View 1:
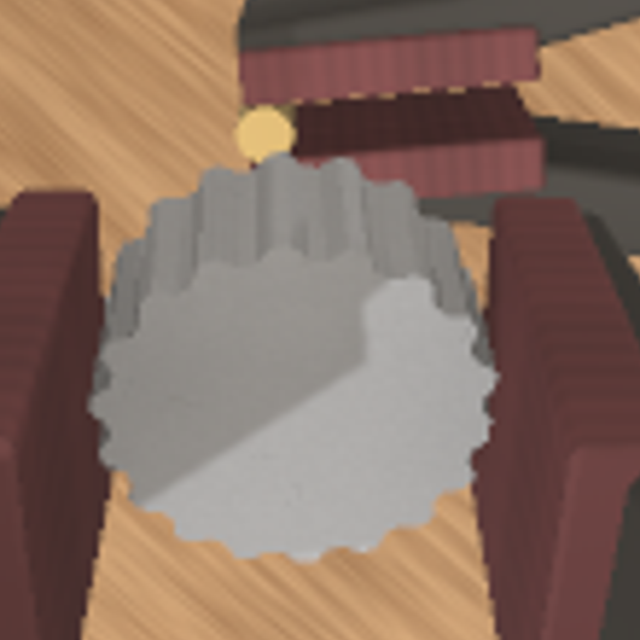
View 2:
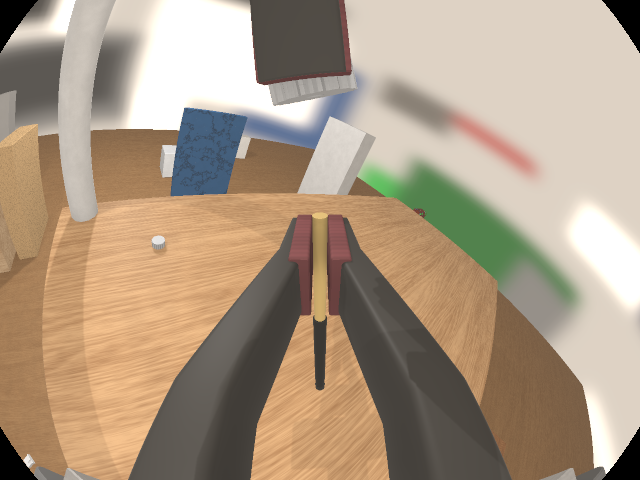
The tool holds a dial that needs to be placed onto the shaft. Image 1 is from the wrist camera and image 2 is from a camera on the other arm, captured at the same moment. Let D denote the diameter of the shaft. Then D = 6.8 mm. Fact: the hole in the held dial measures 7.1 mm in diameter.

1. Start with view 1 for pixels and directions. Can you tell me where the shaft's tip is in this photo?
(264, 135)

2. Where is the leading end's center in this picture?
(290, 315)

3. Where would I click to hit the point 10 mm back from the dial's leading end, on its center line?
(294, 390)

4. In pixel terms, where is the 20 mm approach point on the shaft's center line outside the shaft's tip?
(259, 188)

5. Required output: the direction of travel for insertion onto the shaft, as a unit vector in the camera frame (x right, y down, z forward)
[0.01, -0.42, 0.91]

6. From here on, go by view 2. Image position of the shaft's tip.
(319, 215)

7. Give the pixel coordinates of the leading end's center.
(315, 96)

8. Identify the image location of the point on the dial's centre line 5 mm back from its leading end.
(312, 83)

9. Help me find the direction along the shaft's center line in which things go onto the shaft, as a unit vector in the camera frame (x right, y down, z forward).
[0.00, 0.86, 0.51]

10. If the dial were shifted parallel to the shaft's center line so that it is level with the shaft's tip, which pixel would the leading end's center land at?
(315, 218)

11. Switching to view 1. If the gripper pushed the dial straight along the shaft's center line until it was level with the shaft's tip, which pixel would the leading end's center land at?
(293, 146)

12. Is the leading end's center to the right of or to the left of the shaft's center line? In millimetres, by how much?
Right, 3.5 mm

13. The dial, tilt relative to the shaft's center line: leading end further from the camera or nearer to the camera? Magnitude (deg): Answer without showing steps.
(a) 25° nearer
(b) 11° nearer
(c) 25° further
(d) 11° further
b

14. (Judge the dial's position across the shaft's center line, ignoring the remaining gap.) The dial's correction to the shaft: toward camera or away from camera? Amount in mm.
Toward camera, 1.2 mm.

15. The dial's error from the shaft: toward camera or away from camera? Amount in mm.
Away from camera, 1.2 mm.

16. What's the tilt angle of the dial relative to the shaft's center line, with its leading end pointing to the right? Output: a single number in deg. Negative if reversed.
-3
